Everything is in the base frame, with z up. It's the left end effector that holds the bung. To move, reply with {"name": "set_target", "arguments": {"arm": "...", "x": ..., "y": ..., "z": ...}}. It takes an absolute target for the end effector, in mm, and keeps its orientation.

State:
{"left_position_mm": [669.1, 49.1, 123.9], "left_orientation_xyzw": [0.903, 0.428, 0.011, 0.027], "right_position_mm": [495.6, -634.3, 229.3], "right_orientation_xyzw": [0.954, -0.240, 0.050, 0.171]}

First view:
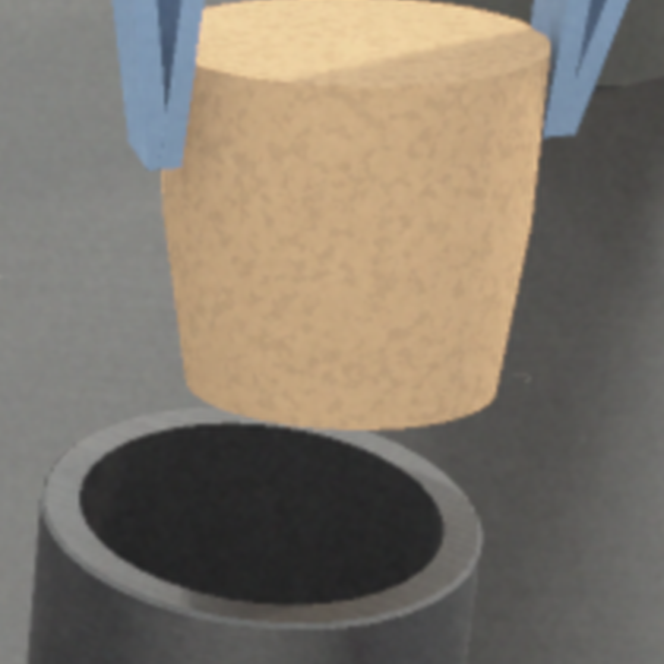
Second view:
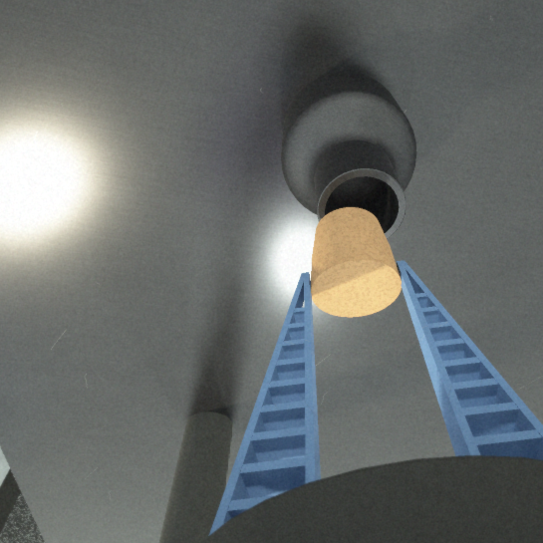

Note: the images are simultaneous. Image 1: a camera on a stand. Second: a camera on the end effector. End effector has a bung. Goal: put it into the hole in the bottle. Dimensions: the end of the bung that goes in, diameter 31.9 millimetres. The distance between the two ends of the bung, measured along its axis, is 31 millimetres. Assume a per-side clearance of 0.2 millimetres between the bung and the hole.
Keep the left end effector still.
{"name": "set_target", "arguments": {"arm": "left", "x": 669.1, "y": 49.1, "z": 123.9}}
